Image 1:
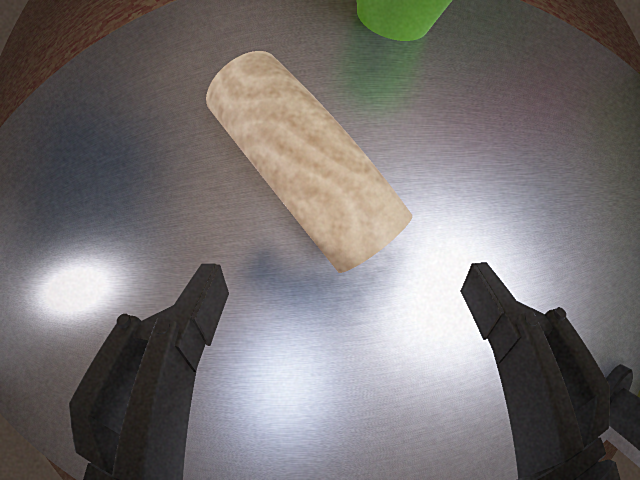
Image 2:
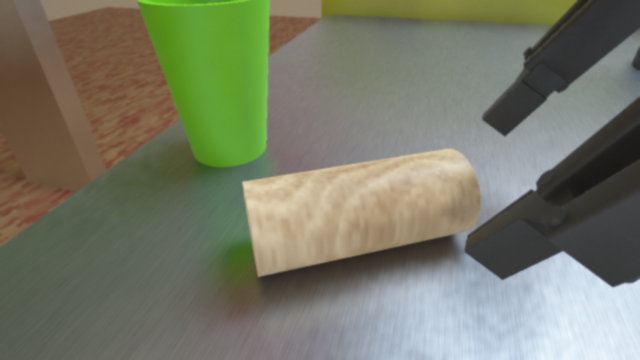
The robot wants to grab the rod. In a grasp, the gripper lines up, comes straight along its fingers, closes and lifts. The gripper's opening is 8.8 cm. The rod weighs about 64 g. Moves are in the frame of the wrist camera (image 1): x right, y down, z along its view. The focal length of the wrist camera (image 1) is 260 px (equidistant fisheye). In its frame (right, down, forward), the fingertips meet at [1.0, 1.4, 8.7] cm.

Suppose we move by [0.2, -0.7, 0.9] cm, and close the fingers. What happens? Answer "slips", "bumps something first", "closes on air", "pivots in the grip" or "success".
slips

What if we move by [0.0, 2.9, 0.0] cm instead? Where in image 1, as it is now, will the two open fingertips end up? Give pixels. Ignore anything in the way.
[230, 353] and [457, 348]

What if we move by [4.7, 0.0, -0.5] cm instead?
[360, 283] and [551, 272]

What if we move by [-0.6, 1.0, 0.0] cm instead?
[211, 304] and [449, 304]
